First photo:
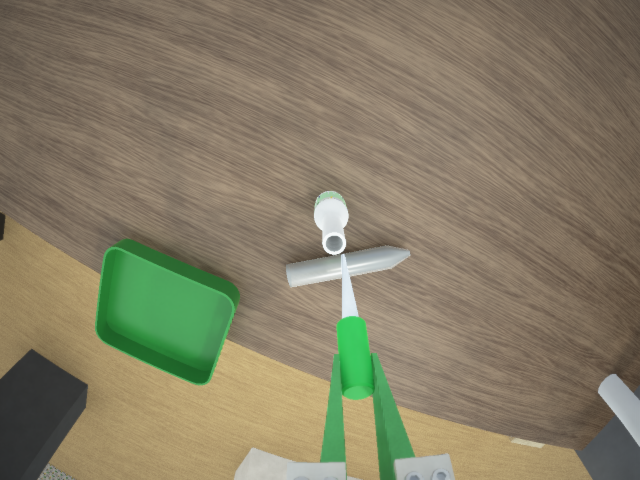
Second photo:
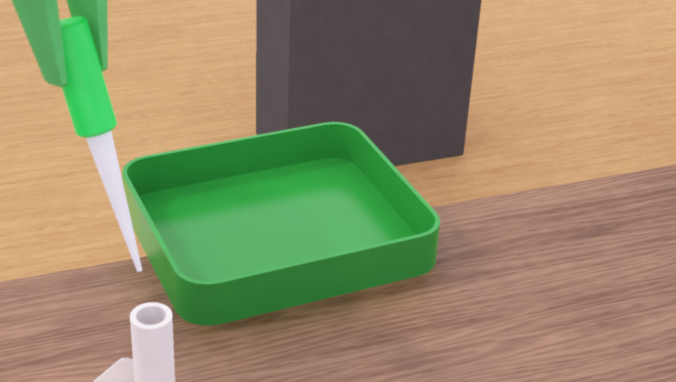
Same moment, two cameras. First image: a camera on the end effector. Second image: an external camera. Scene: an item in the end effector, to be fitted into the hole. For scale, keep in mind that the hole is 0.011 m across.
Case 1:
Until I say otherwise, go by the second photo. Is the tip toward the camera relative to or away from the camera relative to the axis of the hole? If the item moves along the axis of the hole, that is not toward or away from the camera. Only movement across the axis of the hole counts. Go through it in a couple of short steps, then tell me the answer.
The second photo: tip at (139, 270), hole at (151, 315)
The first photo: tip at (343, 255), hole at (334, 243)
Let g be the gap along the axis, d the offset away from the second photo's camera, and s the offset to the right in the second photo
s ≈ -3.0 mm
In the second photo it looks 15.5 mm out along the axis: 0.78 g + 0.63 d = 15.5
In the first photo it looks 4.3 mm across the axis (right is positive): -0.69 d - 0.72 s = 4.3
Solving: g = 22.4 mm, d = -3.1 mm
Answer: toward
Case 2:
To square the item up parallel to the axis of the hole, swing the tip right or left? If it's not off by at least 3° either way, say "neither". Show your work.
Tip at (139, 270)
50 mm back along its center line: (98, 134)
If it were straight, that would be at (131, 143)
The difference has a component of 33.3 px left
At about 3.17 px/mm, that's 33.3 / 3.17 = 10.5 mm
Its tail end leans asin(10.5 / 50) = 12° that way, so its tip points right
Answer: left
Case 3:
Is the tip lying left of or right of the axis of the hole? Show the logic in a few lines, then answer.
Tip at (139, 270), hole at (151, 315)
Gap along the axis ≈ 22.3 mm
Pushed straight in, it lands at (142, 321)
Its miss has a component of 8.6 px left
Scale that way ≈ 2.88 px/mm
Offset = 8.6 / 2.88 = 3.0 mm
Answer: left
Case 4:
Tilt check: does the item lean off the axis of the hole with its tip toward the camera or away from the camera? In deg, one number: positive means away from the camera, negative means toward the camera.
-14
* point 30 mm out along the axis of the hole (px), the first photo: (336, 261)
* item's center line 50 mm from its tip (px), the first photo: (350, 322)
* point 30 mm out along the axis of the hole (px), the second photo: (147, 246)
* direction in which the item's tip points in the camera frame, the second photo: [0.21, 0.91, 0.36]
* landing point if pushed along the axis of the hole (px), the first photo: (341, 242)
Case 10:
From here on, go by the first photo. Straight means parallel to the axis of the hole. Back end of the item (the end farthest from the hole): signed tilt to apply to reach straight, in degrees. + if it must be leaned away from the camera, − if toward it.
-18°
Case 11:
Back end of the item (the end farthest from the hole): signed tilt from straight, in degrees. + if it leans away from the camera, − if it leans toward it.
18°
